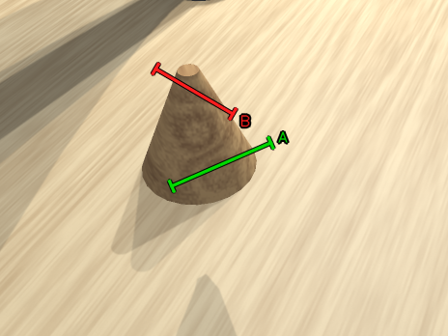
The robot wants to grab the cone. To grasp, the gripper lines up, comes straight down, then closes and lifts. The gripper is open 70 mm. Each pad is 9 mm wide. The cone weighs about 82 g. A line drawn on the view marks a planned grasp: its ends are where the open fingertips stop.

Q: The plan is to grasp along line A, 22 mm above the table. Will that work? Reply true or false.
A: false
